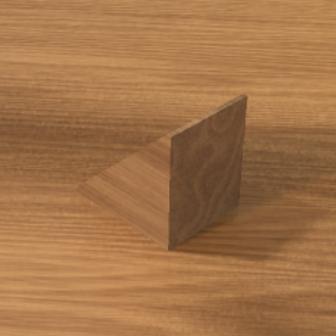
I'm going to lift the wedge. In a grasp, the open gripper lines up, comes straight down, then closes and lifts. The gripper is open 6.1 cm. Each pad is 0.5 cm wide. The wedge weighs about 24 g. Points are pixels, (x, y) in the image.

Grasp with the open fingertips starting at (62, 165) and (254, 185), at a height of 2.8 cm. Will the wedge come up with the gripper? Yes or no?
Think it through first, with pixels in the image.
Way in: clear.
The fingers overlap it by 1.7 cm from their tips.
They meet a corner or a slope.
That's too steep for friction to hold.
Answer: No
